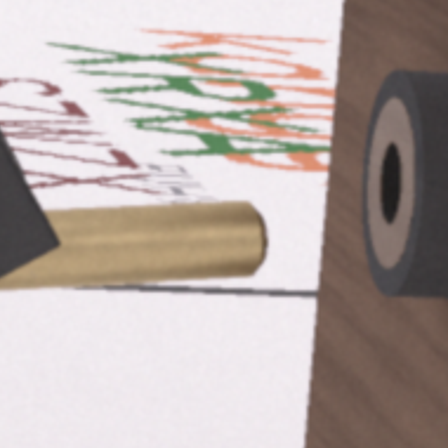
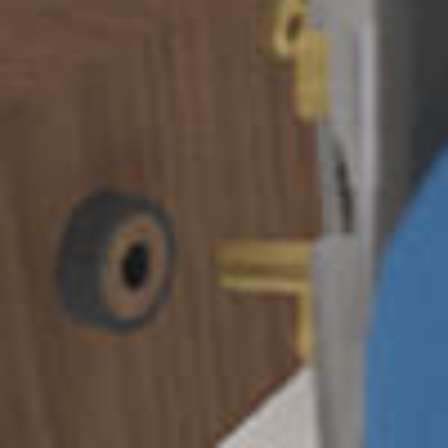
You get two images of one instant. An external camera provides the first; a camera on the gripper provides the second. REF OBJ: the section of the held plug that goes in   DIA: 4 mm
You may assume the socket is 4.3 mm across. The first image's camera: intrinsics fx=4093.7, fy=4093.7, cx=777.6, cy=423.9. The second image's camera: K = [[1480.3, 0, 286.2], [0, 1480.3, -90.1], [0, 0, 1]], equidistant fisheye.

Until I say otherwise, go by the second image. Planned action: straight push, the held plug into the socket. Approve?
No. Tilt the held plug's tail end 8 degrees toward the bottom of the picture, pivoting on its tip. Move the held plug 1.9 mm toward the bottom of the picture and 2.5 mm to the near side. Then push it straight in.
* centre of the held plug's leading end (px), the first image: [258, 238]
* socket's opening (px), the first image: [391, 183]
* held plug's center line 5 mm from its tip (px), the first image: [165, 243]
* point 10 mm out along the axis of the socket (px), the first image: [202, 174]
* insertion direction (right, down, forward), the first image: [0.93, 0.02, 0.36]
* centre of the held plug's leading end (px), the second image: [224, 263]
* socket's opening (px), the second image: [135, 266]
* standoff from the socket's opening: 6.8 mm
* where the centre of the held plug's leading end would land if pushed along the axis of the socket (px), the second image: [157, 248]
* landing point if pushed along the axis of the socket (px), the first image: [387, 243]
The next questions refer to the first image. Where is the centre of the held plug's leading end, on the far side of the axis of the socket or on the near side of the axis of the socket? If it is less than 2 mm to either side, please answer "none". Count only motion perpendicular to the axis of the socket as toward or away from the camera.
none
